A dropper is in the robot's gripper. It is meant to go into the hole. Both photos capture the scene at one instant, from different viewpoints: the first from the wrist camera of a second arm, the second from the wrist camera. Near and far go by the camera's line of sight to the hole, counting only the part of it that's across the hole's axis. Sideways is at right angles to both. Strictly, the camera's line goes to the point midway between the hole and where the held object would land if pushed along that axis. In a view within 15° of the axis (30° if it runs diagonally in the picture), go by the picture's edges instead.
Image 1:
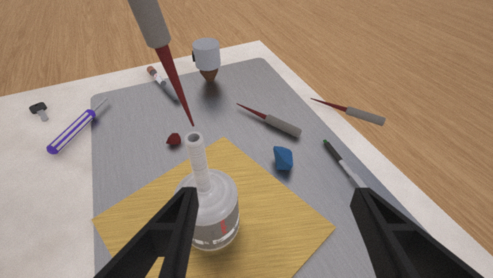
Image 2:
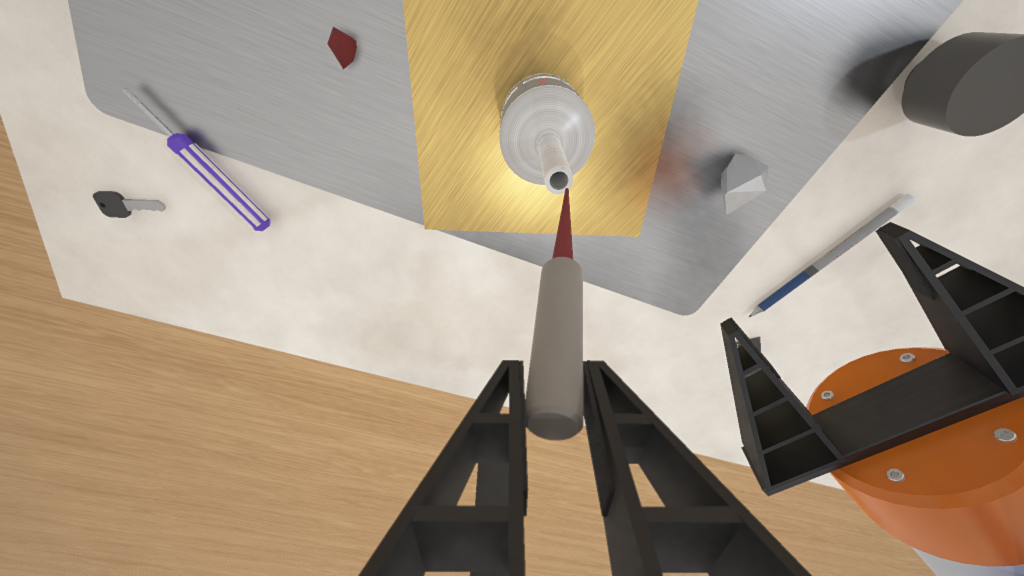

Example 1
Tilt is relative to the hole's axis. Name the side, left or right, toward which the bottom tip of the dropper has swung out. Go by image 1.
right
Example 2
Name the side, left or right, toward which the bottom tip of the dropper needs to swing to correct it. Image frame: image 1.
left
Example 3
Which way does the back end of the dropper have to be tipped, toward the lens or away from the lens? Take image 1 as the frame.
Toward the lens
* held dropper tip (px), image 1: (193, 125)
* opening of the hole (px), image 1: (193, 137)
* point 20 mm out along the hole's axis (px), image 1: (188, 114)
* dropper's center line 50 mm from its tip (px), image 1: (162, 50)
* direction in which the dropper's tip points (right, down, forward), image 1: [0.17, 0.71, 0.68]
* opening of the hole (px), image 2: (558, 180)
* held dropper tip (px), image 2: (566, 189)
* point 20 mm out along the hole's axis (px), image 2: (564, 199)
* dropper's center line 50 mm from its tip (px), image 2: (562, 264)
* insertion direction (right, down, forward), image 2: [0.00, -0.57, 0.82]
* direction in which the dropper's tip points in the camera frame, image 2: [0.14, -0.64, 0.76]
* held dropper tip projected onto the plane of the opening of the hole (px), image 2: (563, 179)
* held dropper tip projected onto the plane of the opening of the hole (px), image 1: (196, 138)
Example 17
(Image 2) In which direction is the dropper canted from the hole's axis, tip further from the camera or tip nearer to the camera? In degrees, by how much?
nearer, 2°
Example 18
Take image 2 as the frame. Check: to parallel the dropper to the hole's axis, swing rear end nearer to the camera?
yes
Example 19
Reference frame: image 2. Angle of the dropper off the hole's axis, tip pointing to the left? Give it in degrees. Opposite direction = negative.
-9
